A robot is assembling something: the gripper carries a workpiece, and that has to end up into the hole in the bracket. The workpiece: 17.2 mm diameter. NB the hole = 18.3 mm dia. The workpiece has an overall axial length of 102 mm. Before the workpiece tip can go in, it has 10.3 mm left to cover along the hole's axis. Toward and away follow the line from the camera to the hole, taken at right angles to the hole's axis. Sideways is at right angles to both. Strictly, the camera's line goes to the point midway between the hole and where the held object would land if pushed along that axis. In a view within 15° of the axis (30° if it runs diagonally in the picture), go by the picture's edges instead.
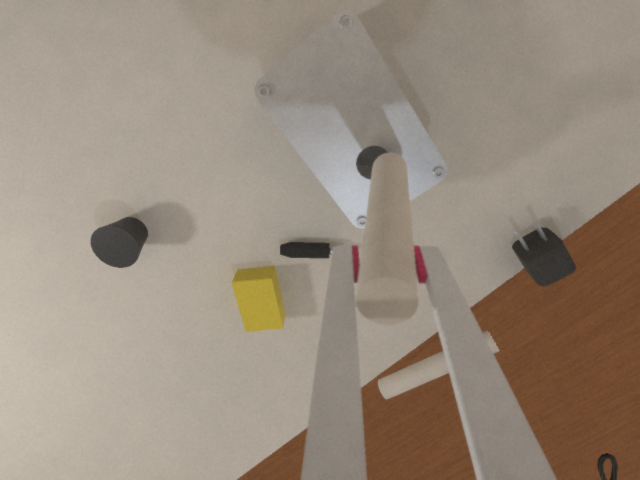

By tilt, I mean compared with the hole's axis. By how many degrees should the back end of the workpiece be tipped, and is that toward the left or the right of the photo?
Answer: 9°, toward the right.

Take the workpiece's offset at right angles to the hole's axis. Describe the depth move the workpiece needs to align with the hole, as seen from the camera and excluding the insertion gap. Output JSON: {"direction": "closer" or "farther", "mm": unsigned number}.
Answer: {"direction": "closer", "mm": 3.2}

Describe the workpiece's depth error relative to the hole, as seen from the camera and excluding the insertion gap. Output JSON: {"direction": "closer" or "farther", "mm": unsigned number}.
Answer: {"direction": "farther", "mm": 3.2}

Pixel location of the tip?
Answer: [389, 169]

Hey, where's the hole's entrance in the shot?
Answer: [373, 163]

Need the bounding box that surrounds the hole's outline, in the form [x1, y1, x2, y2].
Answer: [356, 145, 390, 179]

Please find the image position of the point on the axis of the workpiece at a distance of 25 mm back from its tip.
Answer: [389, 189]

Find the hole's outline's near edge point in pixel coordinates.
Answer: [366, 147]

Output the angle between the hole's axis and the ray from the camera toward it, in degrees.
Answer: 17 deg

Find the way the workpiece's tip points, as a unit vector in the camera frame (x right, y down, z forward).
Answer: [0.15, -0.52, 0.84]

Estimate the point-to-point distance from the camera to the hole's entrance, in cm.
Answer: 20.5 cm

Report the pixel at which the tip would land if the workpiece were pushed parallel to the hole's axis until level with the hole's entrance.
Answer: [386, 163]

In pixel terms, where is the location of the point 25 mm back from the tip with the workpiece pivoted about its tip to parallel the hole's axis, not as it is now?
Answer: [397, 185]
